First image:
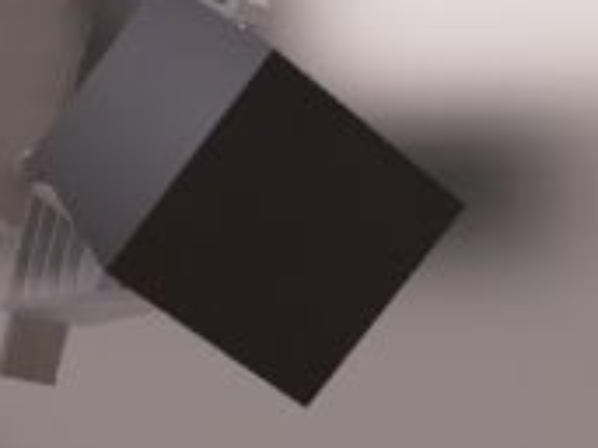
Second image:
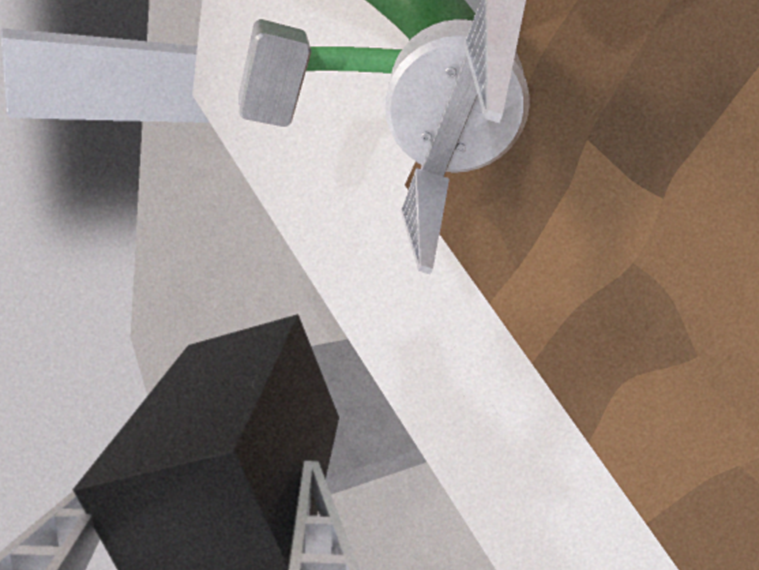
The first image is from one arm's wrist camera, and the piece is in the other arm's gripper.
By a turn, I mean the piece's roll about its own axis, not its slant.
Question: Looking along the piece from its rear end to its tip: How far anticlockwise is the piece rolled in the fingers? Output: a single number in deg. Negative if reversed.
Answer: +21.4
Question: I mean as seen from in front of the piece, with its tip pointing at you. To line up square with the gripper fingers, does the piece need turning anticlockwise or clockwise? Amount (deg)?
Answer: Anticlockwise, 21.4°
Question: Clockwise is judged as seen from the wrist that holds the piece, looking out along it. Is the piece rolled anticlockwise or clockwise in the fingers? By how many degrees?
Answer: Anticlockwise, 21.4°
